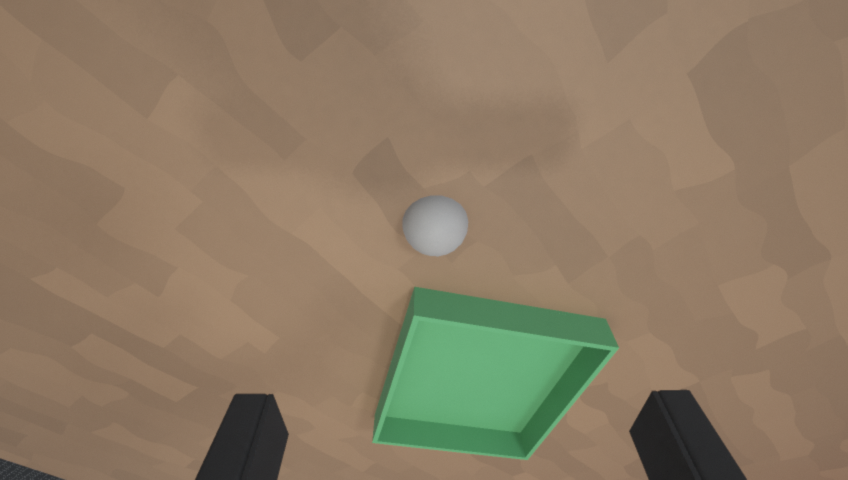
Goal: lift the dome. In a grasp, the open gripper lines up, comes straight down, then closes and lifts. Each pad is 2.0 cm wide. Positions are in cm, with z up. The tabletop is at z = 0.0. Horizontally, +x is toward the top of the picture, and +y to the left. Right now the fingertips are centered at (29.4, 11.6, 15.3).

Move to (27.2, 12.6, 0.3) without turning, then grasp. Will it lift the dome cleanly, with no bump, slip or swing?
No.
